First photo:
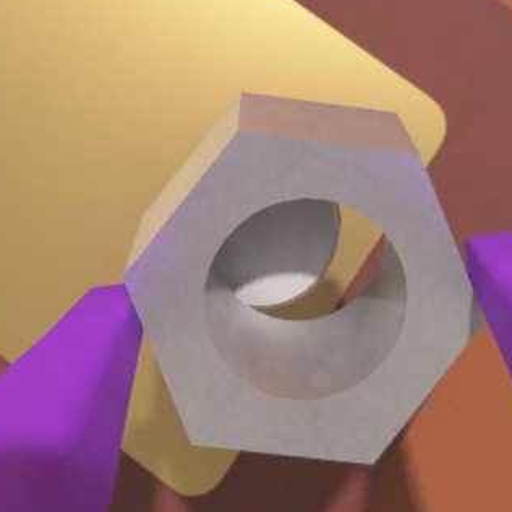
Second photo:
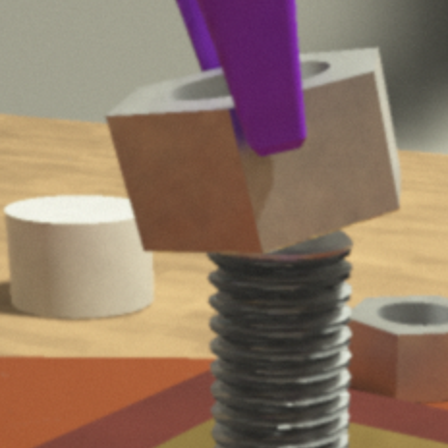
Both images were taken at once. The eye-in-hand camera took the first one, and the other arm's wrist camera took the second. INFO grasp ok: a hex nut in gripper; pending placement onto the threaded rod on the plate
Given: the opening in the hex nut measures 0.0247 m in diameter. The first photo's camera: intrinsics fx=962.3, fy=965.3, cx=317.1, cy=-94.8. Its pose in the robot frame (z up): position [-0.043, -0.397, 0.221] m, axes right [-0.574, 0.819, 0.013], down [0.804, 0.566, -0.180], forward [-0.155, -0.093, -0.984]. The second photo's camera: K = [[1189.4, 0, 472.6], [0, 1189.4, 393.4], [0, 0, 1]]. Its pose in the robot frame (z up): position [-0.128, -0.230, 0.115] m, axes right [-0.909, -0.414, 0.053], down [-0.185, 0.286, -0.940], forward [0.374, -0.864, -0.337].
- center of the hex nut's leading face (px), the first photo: [299, 235]
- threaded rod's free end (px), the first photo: [260, 227]
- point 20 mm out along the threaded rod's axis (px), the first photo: [253, 250]
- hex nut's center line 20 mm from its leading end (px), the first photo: [306, 298]
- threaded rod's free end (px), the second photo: [280, 234]
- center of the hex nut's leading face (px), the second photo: [279, 211]
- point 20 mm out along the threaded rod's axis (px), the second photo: [280, 108]
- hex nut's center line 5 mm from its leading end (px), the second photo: [272, 180]
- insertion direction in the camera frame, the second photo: [-0.05, 0.94, 0.34]
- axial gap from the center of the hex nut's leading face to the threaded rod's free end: 5 mm
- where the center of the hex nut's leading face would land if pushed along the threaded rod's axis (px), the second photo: [279, 242]
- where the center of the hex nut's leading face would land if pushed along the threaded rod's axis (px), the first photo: [299, 229]
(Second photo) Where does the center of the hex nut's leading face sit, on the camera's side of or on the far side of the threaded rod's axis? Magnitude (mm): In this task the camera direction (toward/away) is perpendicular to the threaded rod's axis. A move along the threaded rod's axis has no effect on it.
camera's side, 6 mm
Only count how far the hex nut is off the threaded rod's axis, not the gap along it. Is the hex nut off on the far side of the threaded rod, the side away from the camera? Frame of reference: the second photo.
No
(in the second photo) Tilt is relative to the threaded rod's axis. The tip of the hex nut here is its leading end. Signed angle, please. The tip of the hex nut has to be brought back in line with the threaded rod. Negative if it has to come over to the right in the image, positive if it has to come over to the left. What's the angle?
12°
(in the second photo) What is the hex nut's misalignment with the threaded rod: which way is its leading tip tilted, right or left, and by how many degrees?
Right, 12 degrees
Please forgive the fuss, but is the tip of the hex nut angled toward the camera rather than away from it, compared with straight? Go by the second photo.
No
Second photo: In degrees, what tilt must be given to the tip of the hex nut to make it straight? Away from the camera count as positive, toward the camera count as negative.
-3°
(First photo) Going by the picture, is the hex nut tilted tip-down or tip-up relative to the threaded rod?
tip-up
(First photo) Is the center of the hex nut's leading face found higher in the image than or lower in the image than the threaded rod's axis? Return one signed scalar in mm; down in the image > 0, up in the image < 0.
0
